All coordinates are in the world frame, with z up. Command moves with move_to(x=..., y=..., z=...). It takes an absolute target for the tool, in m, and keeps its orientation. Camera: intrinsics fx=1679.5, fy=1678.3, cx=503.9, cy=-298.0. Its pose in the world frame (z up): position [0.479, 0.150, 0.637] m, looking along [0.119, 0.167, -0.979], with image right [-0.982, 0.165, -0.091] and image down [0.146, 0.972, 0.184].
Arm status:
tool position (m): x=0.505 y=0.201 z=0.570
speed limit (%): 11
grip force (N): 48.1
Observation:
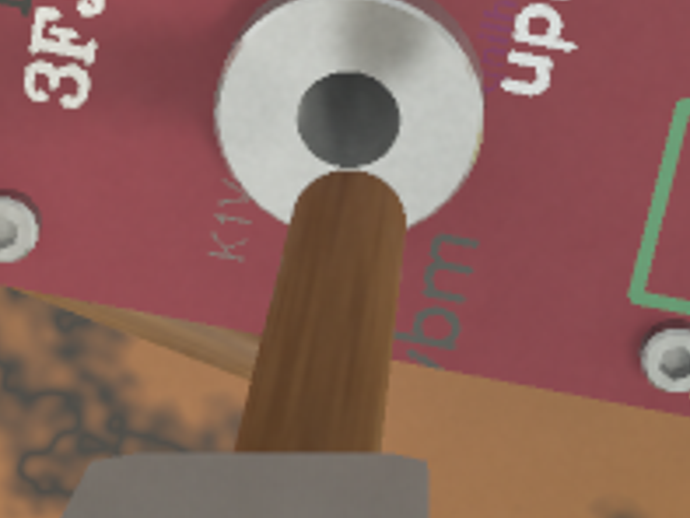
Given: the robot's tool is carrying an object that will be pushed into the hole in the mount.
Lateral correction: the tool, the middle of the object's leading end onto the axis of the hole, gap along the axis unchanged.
move_to(x=0.506, y=0.201, z=0.570)
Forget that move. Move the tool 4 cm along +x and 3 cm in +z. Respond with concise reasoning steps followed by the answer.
Now at x=0.505 y=0.201 z=0.570
Move by x=0.040 y=0.000 z=0.030
x: 0.505 + 0.040 = 0.545
y: 0.201 + 0.000 = 0.201
z: 0.570 + 0.030 = 0.600
=> move_to(x=0.545, y=0.201, z=0.600)
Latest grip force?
48.1 N
